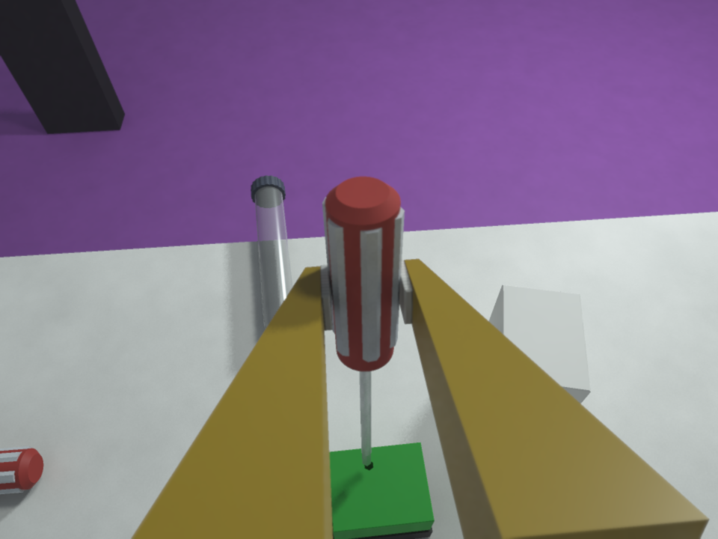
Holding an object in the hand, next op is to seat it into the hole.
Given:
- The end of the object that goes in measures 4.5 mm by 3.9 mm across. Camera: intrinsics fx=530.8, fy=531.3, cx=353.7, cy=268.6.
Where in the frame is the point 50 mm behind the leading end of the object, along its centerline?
(365, 402)
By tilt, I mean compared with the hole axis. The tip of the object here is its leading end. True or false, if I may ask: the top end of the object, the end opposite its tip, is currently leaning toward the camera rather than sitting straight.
False
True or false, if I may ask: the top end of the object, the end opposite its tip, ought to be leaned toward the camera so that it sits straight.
True
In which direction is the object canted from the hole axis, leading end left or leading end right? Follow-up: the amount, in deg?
right, 0.9°
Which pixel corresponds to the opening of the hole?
(368, 465)
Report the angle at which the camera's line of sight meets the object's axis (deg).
26.2°
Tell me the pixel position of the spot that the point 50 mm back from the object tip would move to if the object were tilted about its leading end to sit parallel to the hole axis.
(367, 422)
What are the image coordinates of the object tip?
(366, 461)
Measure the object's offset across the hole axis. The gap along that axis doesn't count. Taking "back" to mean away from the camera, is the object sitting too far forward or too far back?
too far forward
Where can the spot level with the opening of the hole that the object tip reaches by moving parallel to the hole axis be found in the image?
(366, 467)
